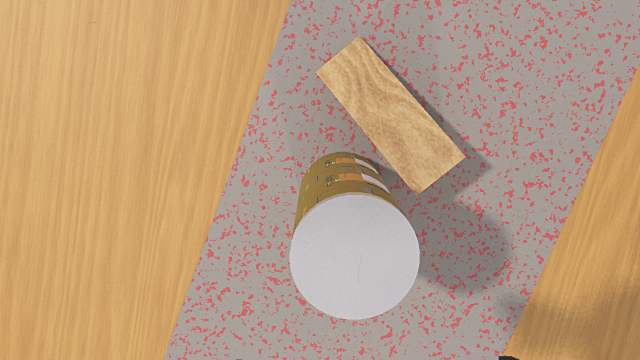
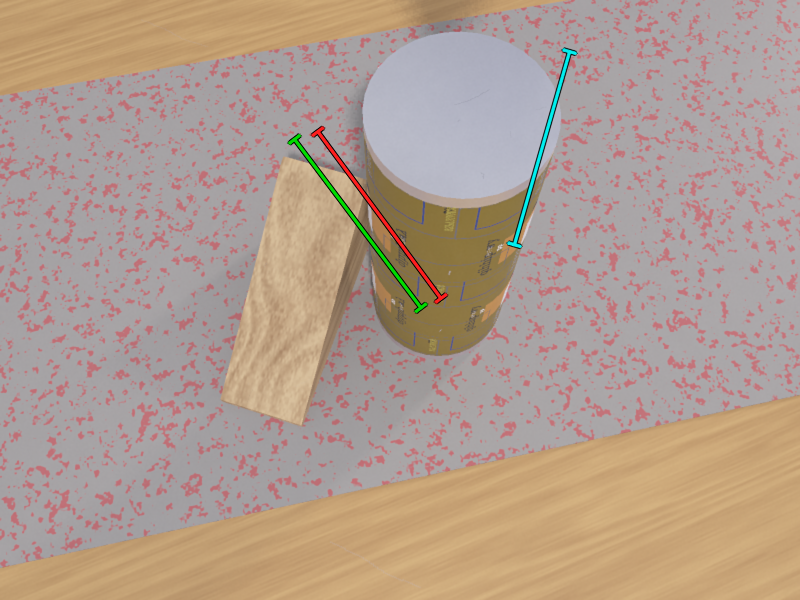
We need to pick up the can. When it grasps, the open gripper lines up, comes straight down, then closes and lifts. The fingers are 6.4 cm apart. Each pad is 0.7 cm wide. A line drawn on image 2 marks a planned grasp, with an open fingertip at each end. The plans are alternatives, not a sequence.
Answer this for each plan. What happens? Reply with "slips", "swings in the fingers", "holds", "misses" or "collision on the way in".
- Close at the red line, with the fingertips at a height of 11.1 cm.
slips
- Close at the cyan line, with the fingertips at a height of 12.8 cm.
slips
